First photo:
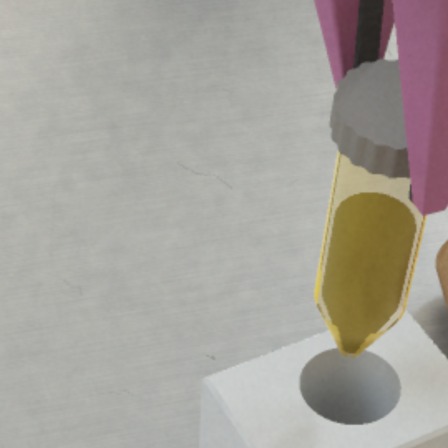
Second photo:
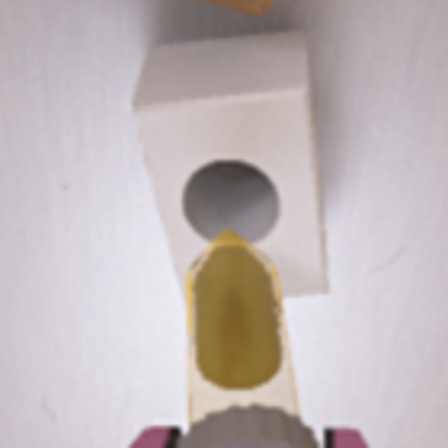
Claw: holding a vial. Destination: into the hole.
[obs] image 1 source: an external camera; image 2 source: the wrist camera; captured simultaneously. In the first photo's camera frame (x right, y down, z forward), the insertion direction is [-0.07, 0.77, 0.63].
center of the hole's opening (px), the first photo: x=350, y=385
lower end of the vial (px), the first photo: x=350, y=348
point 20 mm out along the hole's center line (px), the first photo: x=359, y=316
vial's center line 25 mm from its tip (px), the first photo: x=366, y=266
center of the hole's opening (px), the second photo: x=231, y=205
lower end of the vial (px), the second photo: x=229, y=239
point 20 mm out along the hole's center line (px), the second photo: x=226, y=259
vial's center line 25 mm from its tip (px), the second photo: x=235, y=314
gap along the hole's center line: 11.2 mm
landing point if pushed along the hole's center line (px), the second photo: x=231, y=210
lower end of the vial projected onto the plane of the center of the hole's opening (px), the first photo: x=345, y=386
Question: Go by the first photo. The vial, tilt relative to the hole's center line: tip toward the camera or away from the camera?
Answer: away
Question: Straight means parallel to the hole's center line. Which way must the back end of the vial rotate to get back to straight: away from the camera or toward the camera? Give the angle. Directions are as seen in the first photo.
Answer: Away from the camera, 5°
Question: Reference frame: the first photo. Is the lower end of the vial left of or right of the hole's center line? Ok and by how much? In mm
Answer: 0.9 mm left
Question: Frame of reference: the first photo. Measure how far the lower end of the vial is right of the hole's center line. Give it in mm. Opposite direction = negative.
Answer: -0.9
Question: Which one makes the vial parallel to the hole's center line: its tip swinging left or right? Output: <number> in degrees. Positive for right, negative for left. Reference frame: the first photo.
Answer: 3
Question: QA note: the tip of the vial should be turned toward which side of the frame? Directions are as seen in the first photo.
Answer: Right
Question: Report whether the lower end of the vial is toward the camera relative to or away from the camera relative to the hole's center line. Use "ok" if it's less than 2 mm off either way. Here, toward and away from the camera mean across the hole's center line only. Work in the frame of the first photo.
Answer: ok
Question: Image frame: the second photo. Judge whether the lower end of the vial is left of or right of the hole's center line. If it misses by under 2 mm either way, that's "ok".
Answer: ok
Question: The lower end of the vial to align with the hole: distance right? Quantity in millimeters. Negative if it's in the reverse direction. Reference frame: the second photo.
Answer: -0.1
